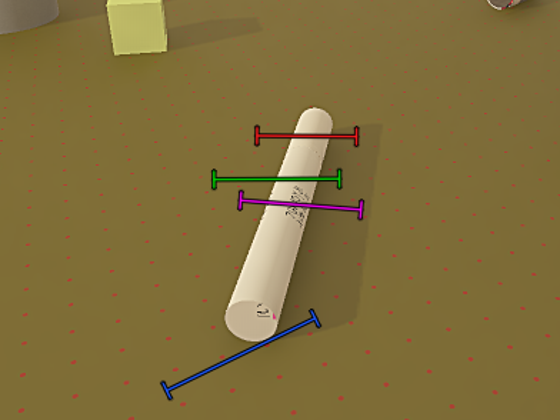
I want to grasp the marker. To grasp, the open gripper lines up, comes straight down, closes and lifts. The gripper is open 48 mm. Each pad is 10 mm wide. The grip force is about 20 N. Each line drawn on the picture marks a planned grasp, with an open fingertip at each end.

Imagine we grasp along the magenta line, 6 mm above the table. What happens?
It's held firmly, and lifts cleanly.
